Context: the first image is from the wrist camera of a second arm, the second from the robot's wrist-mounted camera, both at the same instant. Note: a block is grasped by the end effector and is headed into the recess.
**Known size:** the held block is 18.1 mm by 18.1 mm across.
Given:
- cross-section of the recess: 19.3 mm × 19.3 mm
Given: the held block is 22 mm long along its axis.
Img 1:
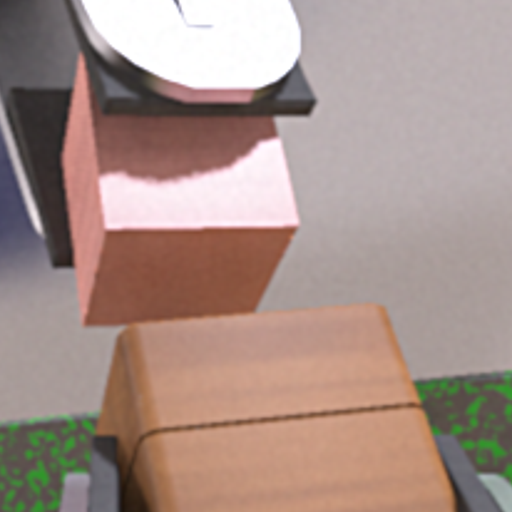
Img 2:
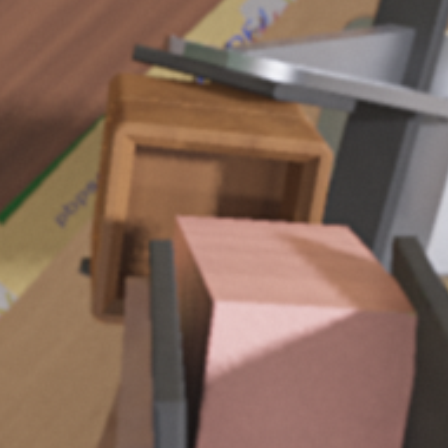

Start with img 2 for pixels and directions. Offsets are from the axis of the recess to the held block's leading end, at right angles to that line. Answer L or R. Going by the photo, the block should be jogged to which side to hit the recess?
L

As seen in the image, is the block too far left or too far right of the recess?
Too far right

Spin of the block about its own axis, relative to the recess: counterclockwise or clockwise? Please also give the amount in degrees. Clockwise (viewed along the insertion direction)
1 degree counterclockwise

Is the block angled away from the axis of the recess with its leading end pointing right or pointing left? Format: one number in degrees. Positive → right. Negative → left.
-5

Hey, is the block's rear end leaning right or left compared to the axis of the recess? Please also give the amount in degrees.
5 degrees right

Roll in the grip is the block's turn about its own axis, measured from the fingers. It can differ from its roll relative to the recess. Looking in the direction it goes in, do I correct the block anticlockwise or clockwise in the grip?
anticlockwise

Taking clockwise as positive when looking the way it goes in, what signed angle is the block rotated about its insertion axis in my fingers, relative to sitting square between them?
7°

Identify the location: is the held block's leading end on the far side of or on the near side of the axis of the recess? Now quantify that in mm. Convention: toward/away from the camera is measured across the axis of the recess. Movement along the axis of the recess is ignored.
4.4 mm to the far side
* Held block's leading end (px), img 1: (184, 280)
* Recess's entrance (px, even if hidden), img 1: (228, 382)
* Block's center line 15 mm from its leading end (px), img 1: (163, 157)
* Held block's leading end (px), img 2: (250, 302)
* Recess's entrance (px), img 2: (208, 236)
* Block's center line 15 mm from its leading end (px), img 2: (285, 367)
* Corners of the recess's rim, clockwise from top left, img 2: (135, 147), (306, 165), (279, 321), (115, 304)
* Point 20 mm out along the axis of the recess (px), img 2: (230, 317)
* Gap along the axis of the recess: 9.6 mm
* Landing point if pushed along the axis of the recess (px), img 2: (238, 264)
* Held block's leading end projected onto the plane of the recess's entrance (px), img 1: (205, 363)

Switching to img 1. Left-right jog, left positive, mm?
-1.7 mm

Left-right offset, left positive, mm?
1.7 mm

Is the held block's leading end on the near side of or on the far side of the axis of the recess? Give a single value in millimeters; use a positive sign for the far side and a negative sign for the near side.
-4.7

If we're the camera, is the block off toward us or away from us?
toward us
